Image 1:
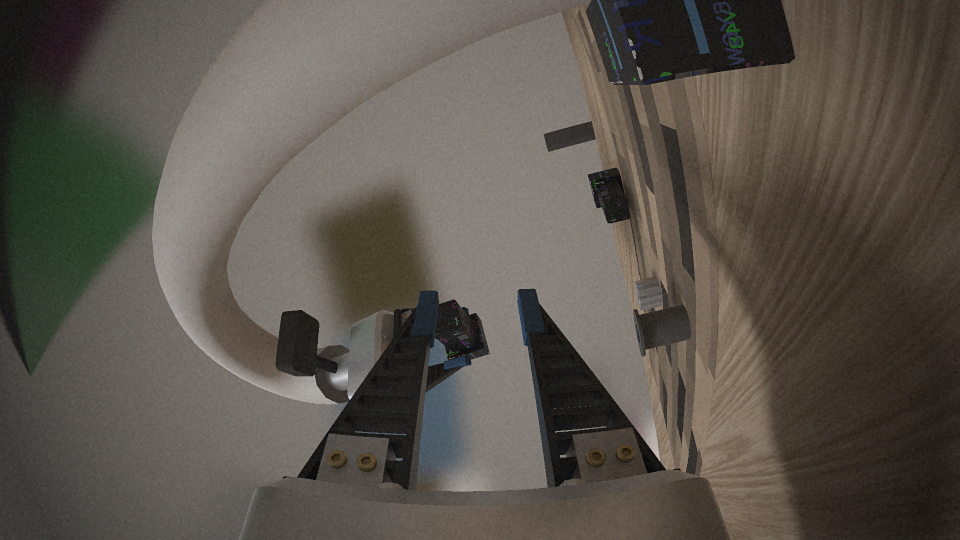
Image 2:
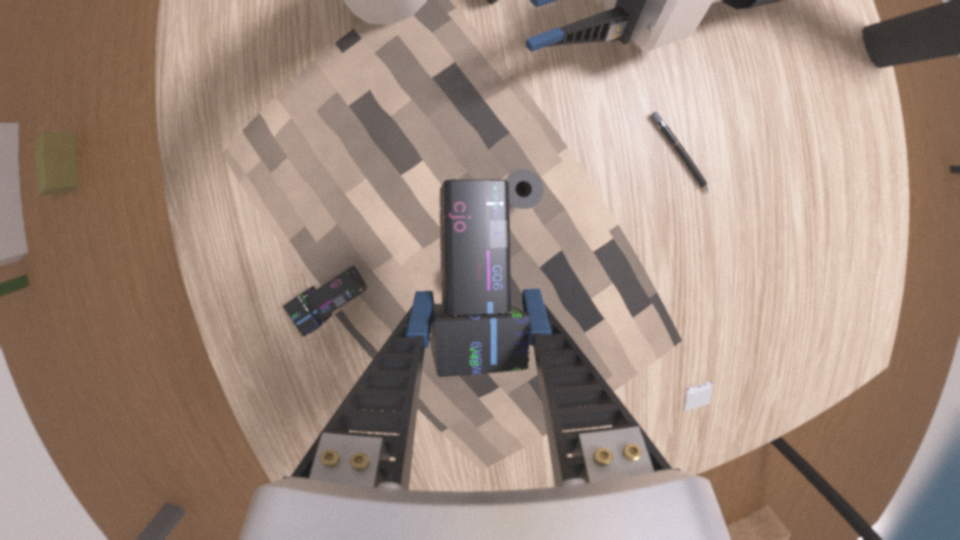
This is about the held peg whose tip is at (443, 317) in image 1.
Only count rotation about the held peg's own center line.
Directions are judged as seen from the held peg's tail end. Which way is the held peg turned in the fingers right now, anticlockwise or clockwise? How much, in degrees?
11° clockwise

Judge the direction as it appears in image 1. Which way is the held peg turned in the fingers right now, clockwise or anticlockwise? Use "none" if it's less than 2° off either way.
anticlockwise

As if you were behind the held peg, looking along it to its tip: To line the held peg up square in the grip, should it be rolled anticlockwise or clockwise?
anticlockwise

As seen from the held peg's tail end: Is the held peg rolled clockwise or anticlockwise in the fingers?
clockwise
